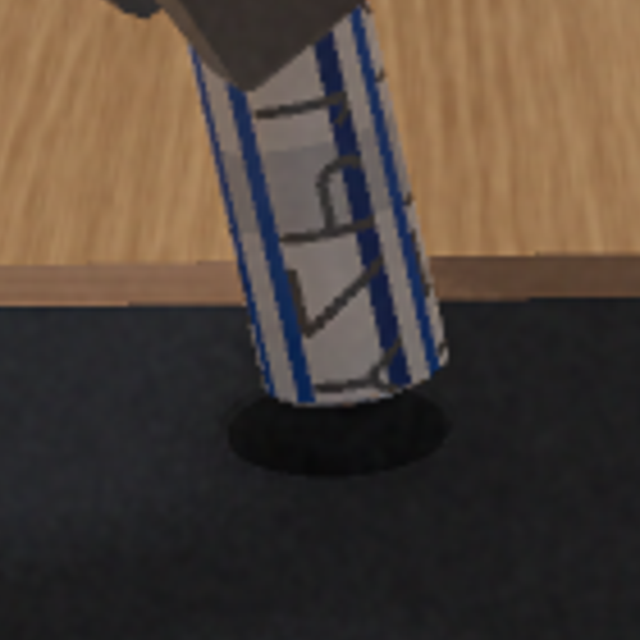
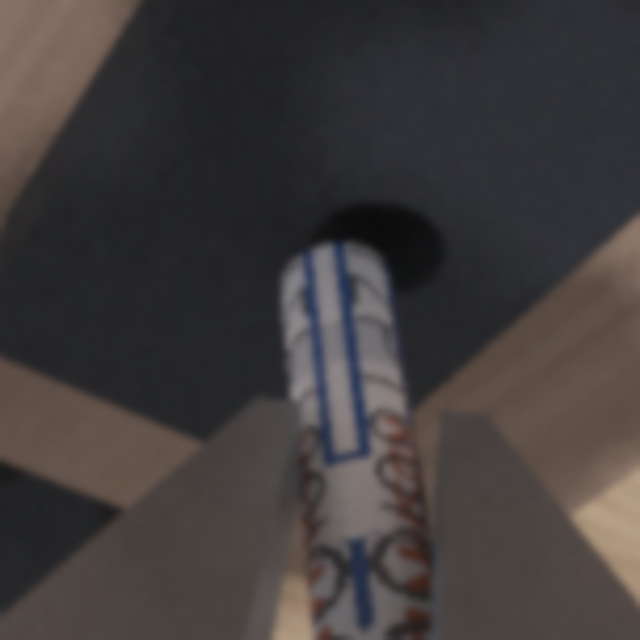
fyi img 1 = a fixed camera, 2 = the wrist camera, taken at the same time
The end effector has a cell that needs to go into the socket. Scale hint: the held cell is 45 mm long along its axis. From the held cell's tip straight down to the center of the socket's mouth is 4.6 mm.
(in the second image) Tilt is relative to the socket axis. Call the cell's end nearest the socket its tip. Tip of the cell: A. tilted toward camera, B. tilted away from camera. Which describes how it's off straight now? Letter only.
B
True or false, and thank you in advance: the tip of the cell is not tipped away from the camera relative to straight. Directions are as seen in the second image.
False
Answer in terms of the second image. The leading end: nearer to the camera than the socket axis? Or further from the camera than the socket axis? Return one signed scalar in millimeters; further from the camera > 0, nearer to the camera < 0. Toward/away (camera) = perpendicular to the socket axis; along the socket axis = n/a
-0.1
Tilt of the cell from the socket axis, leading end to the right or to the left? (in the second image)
Left
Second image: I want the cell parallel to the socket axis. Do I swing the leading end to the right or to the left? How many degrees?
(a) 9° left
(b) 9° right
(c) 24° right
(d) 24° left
b
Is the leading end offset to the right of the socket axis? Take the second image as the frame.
No
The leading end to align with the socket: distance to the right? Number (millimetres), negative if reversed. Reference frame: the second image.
3.9
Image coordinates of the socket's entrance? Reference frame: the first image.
(337, 422)
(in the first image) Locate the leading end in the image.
(357, 375)
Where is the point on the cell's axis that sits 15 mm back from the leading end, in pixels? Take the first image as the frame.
(300, 123)
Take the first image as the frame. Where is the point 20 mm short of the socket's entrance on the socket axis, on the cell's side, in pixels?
(307, 102)
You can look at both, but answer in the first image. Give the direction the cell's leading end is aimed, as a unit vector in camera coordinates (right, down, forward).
[0.24, 0.97, 0.10]
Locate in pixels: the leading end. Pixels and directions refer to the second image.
(335, 282)
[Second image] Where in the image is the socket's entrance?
(379, 252)
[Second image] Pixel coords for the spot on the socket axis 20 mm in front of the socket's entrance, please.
(364, 413)
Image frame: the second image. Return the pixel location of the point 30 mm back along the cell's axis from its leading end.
(367, 534)
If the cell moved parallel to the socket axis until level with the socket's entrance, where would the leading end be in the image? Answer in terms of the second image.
(339, 247)
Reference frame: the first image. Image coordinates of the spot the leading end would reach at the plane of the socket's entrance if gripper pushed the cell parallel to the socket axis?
(363, 449)
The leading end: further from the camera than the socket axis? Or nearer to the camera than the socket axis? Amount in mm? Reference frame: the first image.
Nearer, 3.6 mm
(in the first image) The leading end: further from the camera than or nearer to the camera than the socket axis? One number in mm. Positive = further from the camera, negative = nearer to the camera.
-3.6
